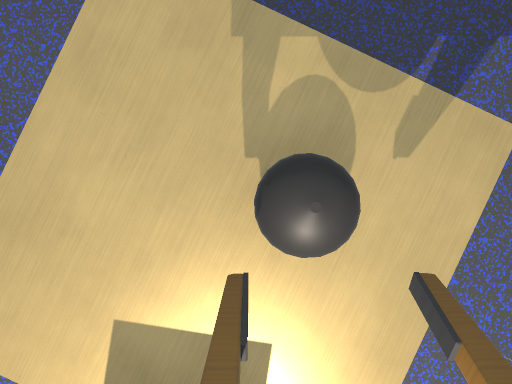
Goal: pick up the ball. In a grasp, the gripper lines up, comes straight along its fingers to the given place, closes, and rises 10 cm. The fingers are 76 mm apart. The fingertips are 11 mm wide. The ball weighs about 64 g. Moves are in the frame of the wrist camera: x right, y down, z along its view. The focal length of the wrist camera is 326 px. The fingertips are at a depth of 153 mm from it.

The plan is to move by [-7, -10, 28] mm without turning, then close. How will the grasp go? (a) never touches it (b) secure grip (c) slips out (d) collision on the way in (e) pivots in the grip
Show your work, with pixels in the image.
Open fingertips: [236, 249] and [373, 248]
Their height above the table: 33 mm
Way in: clear.
The fingers overlap it by 11 mm from their tips.
They meet a corner or a slope.
That's too steep for friction to hold.
Answer: c
